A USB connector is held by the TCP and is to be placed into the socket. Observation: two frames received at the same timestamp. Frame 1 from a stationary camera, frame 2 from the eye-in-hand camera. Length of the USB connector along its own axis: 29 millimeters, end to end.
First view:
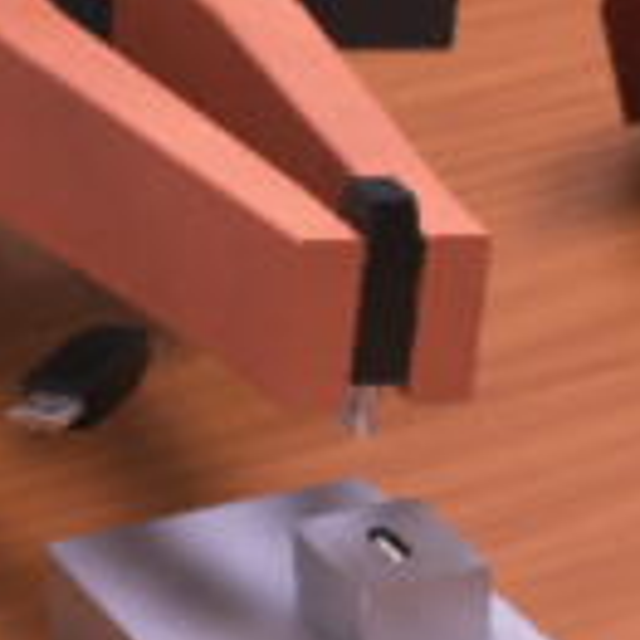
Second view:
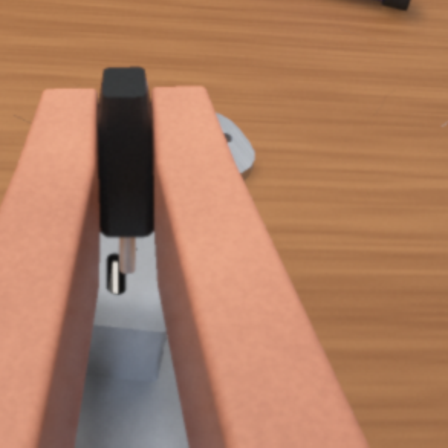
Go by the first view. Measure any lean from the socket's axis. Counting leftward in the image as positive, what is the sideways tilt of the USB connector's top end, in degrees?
-9°
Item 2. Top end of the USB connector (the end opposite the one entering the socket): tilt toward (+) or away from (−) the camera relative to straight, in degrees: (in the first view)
-2°
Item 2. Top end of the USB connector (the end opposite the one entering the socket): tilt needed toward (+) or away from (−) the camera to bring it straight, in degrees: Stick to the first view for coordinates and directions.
2°
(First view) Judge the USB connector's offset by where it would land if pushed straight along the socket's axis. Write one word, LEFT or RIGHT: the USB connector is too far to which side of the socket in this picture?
LEFT
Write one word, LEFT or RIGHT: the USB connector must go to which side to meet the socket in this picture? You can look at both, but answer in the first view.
RIGHT
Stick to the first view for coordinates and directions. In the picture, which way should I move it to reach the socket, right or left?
right
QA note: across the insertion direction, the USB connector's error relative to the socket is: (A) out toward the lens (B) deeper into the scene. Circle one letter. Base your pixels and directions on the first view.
B
